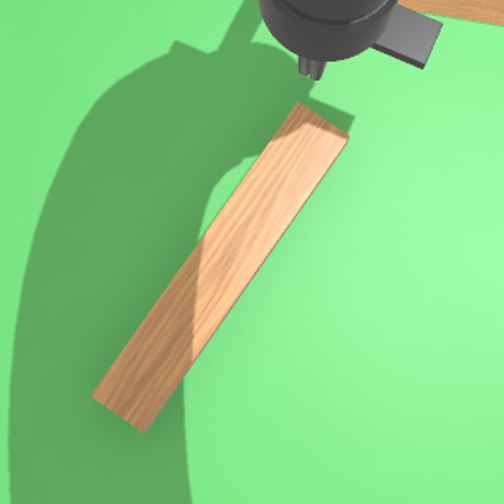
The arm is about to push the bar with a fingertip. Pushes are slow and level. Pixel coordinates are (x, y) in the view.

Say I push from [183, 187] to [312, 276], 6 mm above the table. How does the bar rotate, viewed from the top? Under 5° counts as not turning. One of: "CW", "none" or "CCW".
CW
